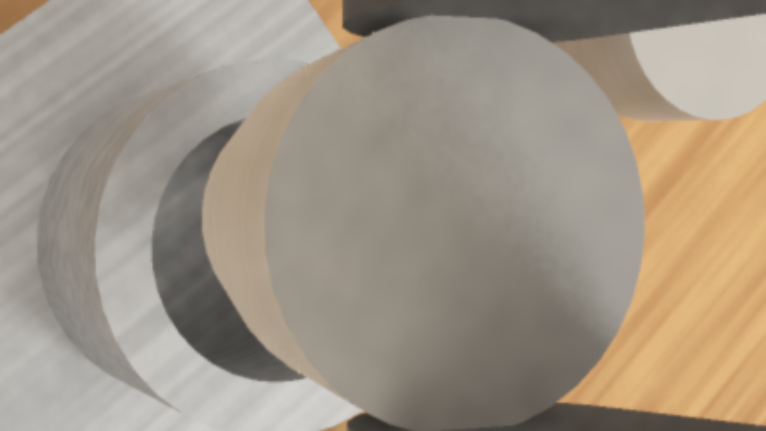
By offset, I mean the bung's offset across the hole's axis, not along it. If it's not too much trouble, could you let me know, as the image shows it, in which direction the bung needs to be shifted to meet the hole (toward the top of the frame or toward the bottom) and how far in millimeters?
Toward the bottom of the frame, 3 mm
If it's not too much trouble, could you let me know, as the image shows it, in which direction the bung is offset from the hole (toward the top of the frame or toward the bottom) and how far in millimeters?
Toward the top of the frame, 3 mm
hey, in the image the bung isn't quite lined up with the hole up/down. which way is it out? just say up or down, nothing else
up
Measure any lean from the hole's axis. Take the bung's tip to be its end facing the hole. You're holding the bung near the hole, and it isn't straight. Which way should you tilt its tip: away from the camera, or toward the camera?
toward
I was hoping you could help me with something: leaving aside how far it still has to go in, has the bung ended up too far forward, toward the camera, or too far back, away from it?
forward
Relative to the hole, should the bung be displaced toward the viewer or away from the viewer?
Away from the viewer
